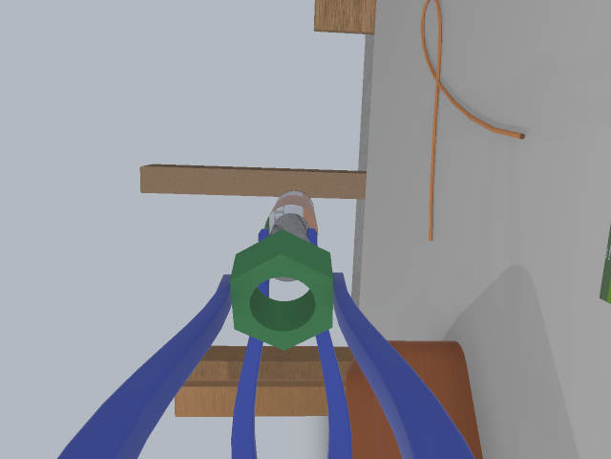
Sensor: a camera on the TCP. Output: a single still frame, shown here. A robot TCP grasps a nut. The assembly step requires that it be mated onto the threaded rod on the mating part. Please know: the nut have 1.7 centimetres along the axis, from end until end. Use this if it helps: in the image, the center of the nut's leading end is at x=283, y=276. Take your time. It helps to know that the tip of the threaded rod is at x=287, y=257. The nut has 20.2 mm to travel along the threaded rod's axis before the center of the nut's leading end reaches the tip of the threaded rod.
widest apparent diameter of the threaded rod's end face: 47 px
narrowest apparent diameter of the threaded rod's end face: 46 px
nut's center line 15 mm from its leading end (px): x=282, y=301
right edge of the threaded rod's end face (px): x=310, y=257
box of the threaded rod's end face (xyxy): [263, 234, 310, 280]
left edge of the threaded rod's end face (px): x=263, y=257
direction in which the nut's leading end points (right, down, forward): [-0.01, -0.45, 0.89]
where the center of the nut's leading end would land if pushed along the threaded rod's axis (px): x=285, y=263
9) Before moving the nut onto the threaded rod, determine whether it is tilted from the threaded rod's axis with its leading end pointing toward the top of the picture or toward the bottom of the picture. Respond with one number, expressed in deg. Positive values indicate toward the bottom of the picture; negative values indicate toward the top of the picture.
-18.2
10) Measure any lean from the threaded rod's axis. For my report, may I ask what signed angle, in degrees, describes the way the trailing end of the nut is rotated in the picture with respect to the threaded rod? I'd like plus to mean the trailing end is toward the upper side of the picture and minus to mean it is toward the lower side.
-18.2°
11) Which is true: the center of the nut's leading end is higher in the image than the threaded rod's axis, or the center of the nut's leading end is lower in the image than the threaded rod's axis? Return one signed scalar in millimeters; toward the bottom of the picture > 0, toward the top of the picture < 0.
+2
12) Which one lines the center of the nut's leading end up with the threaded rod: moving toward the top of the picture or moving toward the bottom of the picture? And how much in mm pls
up, 2 mm
